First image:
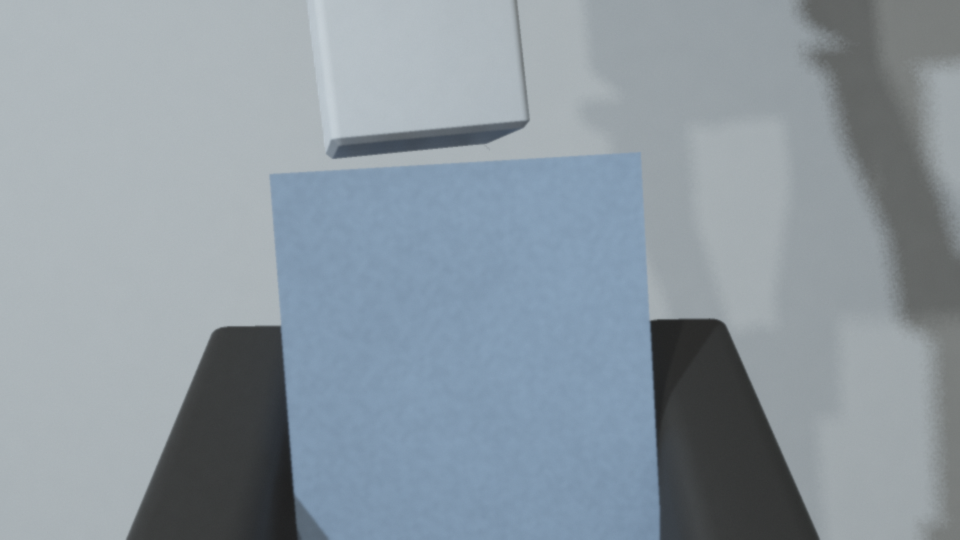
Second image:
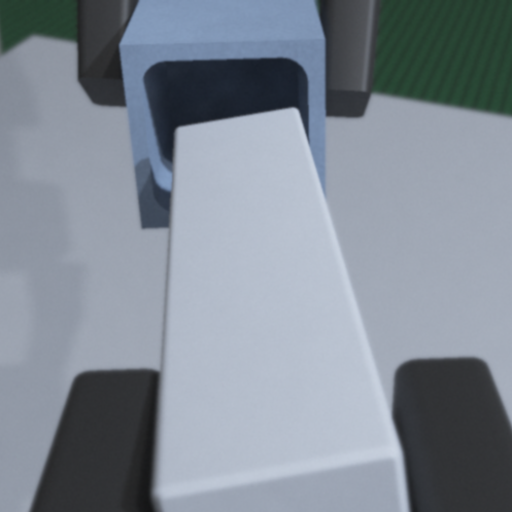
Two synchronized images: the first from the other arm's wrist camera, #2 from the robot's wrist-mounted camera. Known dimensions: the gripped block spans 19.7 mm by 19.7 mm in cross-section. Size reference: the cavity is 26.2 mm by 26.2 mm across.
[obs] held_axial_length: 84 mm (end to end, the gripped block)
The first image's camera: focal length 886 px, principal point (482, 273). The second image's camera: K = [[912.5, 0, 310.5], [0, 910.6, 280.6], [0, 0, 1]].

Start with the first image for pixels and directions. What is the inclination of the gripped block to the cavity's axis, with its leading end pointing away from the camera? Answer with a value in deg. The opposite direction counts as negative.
+0.8
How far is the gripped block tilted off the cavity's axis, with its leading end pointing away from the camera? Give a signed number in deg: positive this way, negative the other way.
+0.8
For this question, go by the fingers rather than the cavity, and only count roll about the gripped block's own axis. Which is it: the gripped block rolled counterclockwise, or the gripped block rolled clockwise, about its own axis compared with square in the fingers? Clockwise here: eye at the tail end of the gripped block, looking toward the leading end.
Counterclockwise
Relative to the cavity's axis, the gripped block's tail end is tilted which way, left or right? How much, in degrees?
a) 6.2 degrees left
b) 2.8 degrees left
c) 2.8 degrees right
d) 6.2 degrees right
b
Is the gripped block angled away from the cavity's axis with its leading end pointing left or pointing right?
Right
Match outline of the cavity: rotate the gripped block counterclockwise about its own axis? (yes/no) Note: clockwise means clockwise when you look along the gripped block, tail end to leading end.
No
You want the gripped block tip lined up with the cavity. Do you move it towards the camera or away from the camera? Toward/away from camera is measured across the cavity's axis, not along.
Towards
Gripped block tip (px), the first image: (421, 144)
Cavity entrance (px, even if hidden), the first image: (450, 173)
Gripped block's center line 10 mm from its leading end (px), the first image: (410, 50)
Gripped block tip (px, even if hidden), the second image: (246, 173)
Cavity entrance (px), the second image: (228, 138)
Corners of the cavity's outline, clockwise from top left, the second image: (138, 61), (308, 56), (310, 208), (155, 214)
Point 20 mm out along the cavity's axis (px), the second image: (226, 188)
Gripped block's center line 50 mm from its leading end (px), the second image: (267, 339)
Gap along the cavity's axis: 3.5 mm
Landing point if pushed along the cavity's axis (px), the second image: (246, 165)
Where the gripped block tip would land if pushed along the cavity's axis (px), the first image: (423, 177)
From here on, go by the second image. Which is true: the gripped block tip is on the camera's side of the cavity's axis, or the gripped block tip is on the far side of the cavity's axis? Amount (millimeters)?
Far side, 4.6 mm
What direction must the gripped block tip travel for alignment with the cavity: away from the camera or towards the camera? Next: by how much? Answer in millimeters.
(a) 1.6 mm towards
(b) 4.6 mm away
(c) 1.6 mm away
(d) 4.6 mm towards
d
